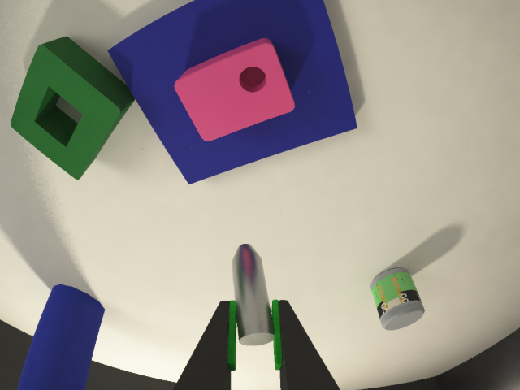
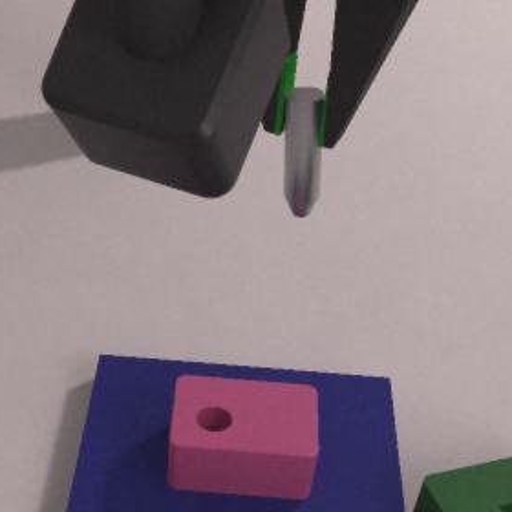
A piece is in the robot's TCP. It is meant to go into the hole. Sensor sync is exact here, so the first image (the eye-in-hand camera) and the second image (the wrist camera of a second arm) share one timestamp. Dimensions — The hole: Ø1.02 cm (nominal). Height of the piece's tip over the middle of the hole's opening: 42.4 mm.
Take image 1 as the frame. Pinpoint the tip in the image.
(245, 248)
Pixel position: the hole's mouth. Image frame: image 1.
(252, 79)
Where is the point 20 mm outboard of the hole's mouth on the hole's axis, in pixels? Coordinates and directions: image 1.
(253, 95)
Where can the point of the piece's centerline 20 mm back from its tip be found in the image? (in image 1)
(251, 299)
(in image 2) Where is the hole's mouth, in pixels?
(214, 418)
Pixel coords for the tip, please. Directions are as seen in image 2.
(301, 212)
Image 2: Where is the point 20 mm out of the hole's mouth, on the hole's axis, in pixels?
(218, 364)
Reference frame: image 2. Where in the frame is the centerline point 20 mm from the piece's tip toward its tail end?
(303, 143)
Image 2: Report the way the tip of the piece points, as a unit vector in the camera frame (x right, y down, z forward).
[0.05, 0.72, 0.70]
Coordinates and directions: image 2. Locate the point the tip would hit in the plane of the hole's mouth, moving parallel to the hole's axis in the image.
(283, 334)
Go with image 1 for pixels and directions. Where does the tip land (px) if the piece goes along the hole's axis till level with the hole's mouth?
(246, 175)
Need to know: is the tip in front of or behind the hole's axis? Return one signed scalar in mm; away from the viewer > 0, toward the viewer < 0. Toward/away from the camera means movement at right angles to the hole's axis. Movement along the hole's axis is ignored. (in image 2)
41.1
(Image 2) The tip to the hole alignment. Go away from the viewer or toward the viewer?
toward
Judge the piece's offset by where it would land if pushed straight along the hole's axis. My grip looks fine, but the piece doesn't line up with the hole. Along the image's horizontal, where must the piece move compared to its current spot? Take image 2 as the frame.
To the left of it.
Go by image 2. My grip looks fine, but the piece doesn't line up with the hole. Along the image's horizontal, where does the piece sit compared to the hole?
To the right of it.
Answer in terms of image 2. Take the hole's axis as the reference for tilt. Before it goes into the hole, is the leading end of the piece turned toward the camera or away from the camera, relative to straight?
toward
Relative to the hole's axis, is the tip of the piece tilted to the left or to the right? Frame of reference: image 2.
right
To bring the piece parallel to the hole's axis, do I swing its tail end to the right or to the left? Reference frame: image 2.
right
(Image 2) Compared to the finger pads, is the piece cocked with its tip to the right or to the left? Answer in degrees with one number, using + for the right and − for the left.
6
